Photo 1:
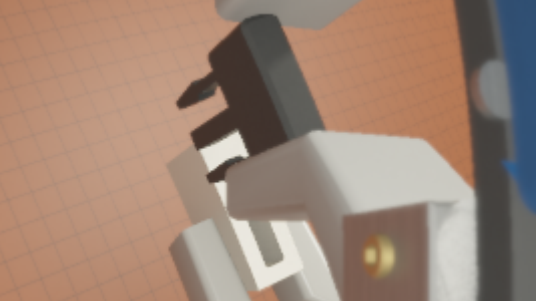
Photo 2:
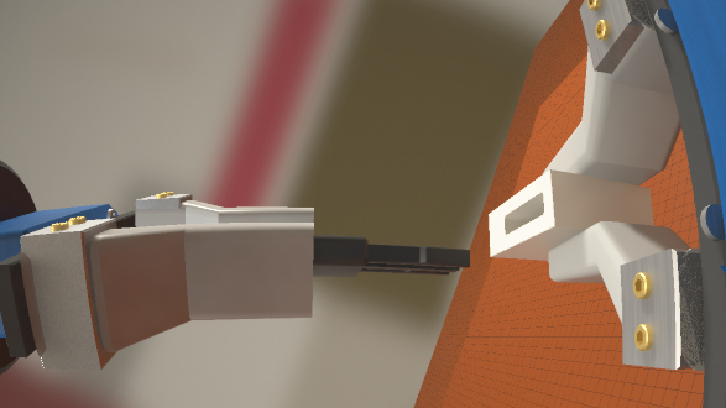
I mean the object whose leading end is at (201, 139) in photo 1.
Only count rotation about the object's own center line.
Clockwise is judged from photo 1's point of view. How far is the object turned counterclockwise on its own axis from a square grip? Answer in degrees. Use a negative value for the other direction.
21
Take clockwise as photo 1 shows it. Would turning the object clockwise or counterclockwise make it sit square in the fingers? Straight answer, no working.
clockwise
